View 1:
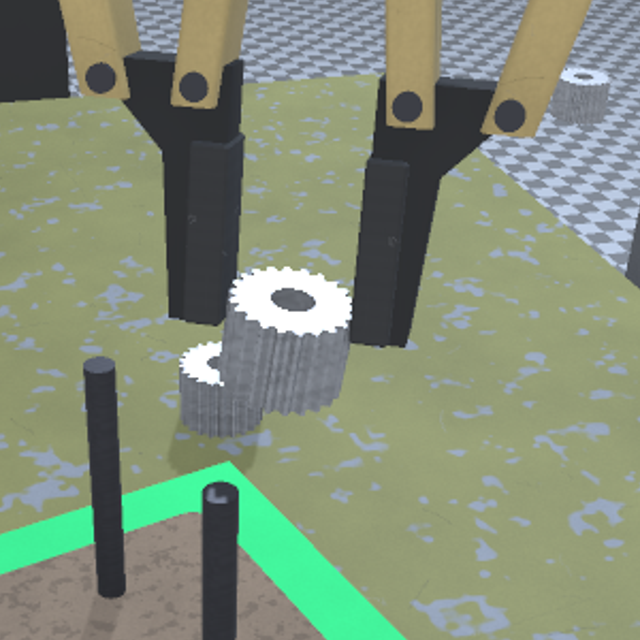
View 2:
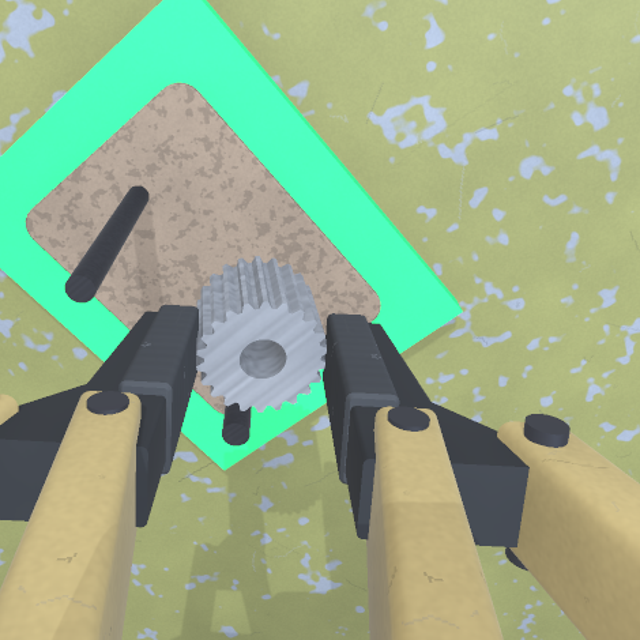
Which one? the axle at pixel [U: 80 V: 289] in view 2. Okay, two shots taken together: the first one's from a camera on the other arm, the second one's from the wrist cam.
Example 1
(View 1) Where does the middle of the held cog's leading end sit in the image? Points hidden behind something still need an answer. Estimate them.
(279, 379)

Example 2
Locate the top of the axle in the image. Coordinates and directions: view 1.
(99, 364)

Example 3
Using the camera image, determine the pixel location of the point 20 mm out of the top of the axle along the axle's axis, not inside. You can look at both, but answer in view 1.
(93, 264)

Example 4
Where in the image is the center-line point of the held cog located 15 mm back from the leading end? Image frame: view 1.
(292, 305)

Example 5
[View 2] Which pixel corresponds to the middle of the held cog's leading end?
(255, 308)

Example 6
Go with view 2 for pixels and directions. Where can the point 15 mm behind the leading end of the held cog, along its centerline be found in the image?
(262, 355)

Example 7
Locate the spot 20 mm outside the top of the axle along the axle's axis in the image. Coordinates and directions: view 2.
(43, 347)

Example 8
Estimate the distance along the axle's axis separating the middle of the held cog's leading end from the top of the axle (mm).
2.5 mm

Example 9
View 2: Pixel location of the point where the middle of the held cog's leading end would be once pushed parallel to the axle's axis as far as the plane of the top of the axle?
(255, 302)

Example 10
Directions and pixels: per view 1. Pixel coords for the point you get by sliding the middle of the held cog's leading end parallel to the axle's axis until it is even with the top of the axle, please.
(278, 391)

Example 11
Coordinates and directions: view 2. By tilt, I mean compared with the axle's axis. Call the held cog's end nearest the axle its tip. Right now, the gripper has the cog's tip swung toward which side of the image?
Left

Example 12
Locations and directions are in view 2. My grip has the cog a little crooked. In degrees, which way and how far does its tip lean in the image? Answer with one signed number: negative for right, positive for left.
7°

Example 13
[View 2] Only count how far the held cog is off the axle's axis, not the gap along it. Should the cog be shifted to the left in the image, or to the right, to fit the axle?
It should be shifted to the left.

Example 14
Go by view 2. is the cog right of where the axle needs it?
yes
